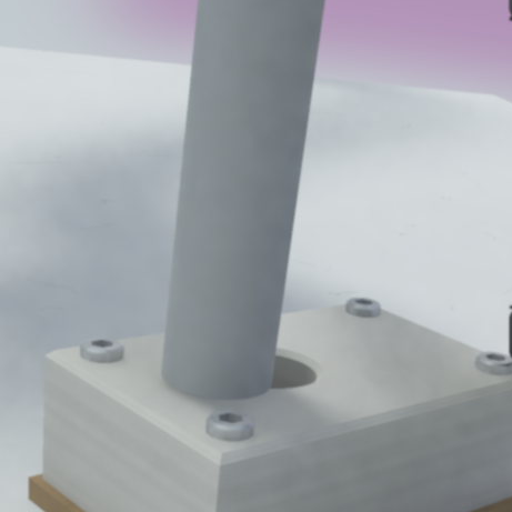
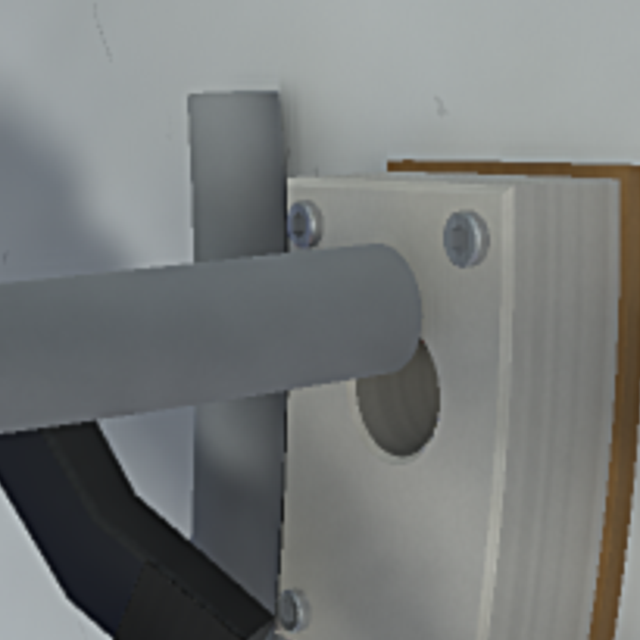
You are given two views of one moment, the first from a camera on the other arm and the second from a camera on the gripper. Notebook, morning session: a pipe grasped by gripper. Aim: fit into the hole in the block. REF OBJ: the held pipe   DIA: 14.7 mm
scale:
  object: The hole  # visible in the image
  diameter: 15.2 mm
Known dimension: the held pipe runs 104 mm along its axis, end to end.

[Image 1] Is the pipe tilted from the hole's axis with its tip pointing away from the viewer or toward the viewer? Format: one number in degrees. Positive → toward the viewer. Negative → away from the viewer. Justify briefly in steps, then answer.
If it were straight, the pipe would be seen about 69° from end-on
It's seen about 68° from end-on
Its back end leans 69 - 68 = 1° toward the viewer, so its tip points away from the viewer
Answer: -1

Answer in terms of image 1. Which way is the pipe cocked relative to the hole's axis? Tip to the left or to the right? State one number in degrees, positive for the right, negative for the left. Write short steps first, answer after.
Tip at [216, 377]
30 mm back along its center line: [243, 153]
If it were straight, that would be at [234, 151]
The difference has a component of 9.0 px to the right
At about 8.17 px/mm, that's 9.0 / 8.17 = 1.1 mm
Its back end leans asin(1.1 / 30) = 2° that way, so its tip points to the left
Answer: -2

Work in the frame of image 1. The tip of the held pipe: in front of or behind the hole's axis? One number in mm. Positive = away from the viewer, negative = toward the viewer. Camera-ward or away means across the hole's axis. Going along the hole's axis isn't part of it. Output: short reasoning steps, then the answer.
Image 1: tip at [216, 377], hole at [263, 366]
Image 2: tip at [381, 308], hole at [391, 391]
Let g be the gap along the axis, d the offset away from image 1's camera, and s the offset to the right in image 1
s ≈ -6.2 mm
In image 1 it looks -2.1 mm out along the axis: 0.94 g + 0.35 d + 0.01 s = -2.1
In image 2 it looks -9.4 mm across the axis (down is positive): 0.82 d + 0.57 s = -9.4
Solving: g = 0.5 mm, d = -7.2 mm
Answer: -7.2

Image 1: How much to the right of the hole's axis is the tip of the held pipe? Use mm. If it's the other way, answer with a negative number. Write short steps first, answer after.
Tip at [216, 377], hole at [263, 366]
Gap along the axis ≈ 0.5 mm
Pushed straight in, it lands at [216, 380]
Its miss has a component of 45.8 px to the left
Scale that way ≈ 7.36 px/mm
Offset = 45.8 / 7.36 = 6.2 mm
Answer: -6.2
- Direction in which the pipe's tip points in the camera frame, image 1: [-0.16, 0.91, 0.38]
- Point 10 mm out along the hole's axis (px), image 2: [325, 402]
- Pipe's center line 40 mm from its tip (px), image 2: [73, 349]
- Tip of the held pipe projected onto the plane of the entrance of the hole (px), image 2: [384, 308]
